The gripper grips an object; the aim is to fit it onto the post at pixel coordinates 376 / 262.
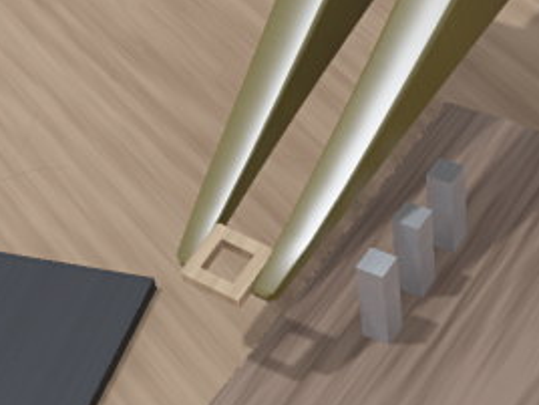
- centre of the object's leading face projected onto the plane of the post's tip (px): (231, 281)
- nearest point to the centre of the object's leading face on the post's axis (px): (375, 250)
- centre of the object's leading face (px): (229, 270)
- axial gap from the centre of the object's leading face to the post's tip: 4.4 mm
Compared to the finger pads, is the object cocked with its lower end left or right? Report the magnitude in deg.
Unclear from this view: probably between 28.0° left and 5.0° right. A closer look or another angle would help.
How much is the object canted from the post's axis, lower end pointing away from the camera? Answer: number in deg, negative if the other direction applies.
+11.6
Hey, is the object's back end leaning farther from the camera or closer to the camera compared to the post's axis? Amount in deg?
11.6° closer
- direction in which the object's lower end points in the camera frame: [-0.02, 0.44, 0.90]
